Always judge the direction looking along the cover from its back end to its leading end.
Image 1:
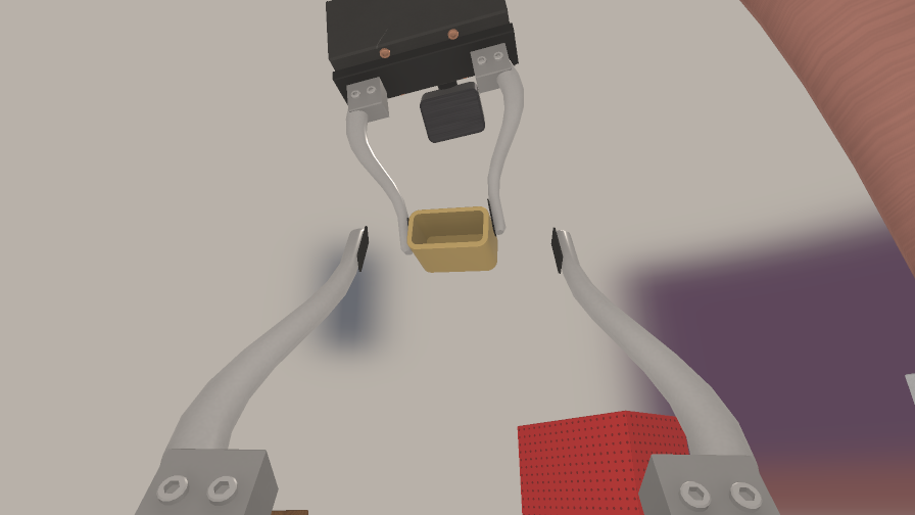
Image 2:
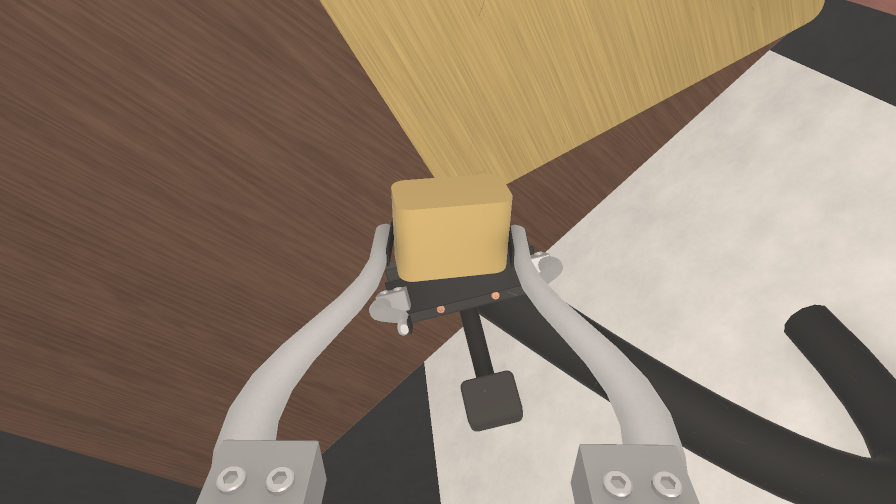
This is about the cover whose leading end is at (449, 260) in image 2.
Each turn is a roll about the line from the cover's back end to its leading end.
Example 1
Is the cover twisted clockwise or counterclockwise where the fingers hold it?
counterclockwise
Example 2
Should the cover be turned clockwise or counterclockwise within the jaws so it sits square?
clockwise
